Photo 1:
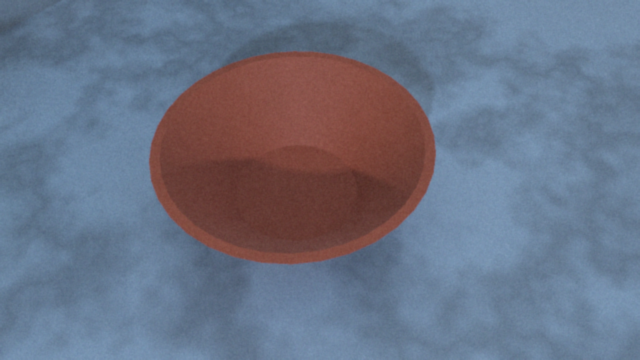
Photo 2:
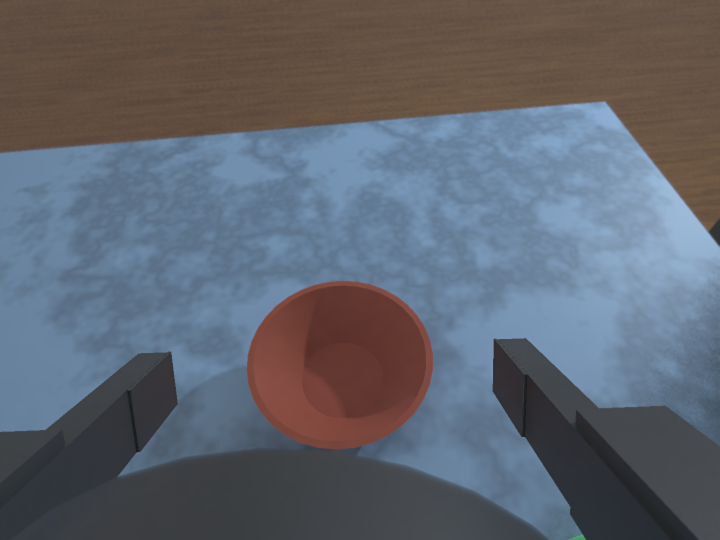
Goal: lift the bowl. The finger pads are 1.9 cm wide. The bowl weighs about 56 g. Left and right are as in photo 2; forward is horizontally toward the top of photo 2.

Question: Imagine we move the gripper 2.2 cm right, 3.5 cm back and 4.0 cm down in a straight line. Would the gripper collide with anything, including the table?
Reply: No
